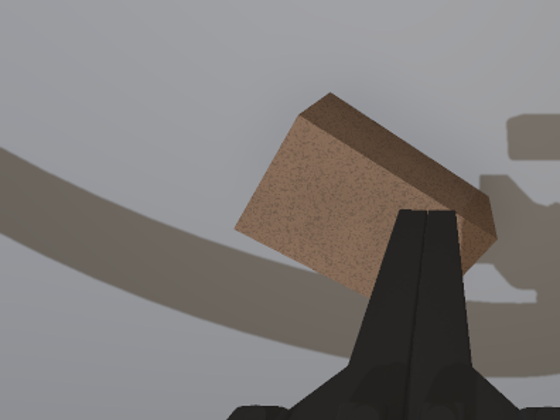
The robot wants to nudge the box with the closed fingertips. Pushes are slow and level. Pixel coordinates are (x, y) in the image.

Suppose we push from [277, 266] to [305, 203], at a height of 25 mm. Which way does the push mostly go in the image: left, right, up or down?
up

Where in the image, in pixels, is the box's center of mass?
[375, 210]

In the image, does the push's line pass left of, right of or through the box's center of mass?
Left of it

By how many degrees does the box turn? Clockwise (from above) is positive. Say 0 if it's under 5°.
21
